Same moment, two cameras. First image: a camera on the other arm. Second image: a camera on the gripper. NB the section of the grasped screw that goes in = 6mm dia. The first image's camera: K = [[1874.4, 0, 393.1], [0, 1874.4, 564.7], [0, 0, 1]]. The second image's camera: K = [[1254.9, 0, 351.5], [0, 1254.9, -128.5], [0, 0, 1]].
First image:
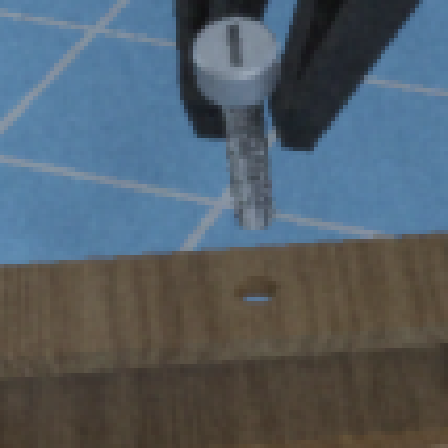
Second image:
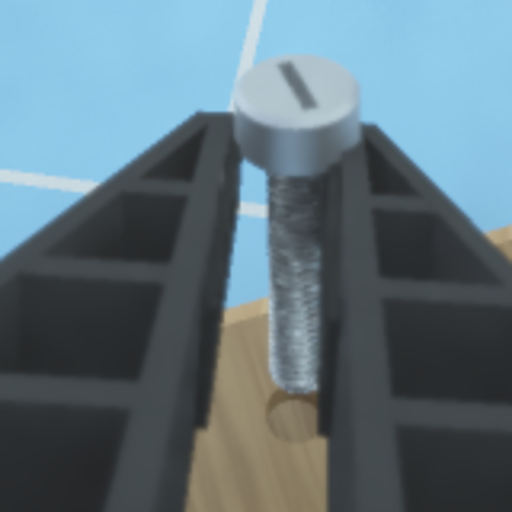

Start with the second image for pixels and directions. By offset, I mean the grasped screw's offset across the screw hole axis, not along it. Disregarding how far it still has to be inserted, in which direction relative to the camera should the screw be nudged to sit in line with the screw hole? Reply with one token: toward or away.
away
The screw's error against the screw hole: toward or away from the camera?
Toward
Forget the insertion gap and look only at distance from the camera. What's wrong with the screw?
Too close to the camera.
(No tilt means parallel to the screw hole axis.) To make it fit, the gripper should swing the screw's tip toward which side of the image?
Left
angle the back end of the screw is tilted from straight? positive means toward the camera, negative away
-15°
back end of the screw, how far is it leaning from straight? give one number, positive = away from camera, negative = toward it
+15°
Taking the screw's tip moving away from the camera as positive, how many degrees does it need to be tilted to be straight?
15°
